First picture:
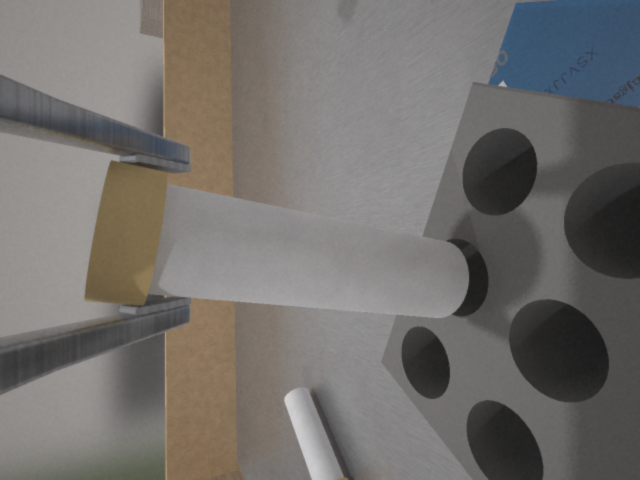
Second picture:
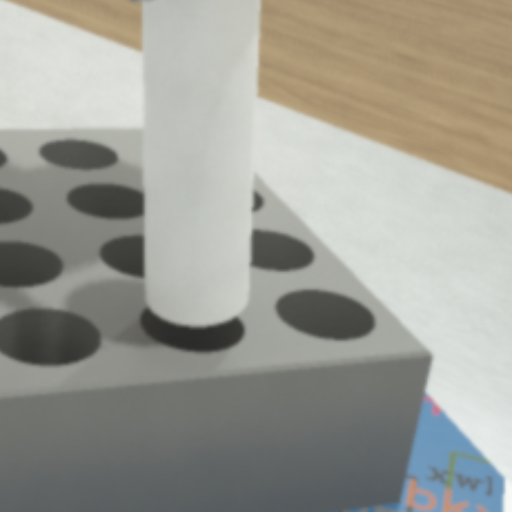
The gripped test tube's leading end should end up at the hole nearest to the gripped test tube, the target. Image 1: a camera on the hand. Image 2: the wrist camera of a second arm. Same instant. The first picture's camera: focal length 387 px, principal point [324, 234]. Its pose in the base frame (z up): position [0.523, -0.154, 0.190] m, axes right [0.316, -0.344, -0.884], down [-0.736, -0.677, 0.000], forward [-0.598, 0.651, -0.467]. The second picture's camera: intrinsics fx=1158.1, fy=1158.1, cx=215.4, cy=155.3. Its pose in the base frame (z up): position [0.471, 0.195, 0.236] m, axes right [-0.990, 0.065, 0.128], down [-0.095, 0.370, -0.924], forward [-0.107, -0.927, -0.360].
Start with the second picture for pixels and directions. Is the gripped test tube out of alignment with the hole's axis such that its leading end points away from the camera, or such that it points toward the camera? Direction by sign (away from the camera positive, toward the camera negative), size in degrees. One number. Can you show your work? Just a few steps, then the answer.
If it were straight, the gripped test tube would be seen about 62° from end-on
It's seen about 55° from end-on
Its back end leans 62 - 55 = 7° toward the camera, so its leading end points away from the camera
Answer: 7

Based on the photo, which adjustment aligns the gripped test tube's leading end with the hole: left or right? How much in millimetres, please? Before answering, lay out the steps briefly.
Leading end at [196, 298], hole at [192, 324]
Gap along the axis ≈ 8.2 mm
Pushed straight in, it lands at [193, 324]
Its miss has a component of 0.8 px right
Scale that way ≈ 3.59 px/mm
Offset = 0.8 / 3.59 = 0.2 mm
Answer: 0.2 mm left
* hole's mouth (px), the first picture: [456, 277]
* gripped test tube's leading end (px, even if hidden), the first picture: [440, 279]
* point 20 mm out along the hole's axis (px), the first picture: [415, 280]
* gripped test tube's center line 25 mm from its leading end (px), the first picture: [386, 271]
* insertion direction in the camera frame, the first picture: [0.88, 0.00, 0.47]
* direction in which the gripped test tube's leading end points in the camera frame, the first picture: [0.87, 0.16, 0.46]
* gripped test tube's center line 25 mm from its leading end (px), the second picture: [198, 220]
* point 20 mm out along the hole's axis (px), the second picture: [201, 260]
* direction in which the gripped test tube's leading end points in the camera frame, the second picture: [-0.02, 0.88, 0.47]
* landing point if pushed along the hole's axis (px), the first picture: [456, 278]
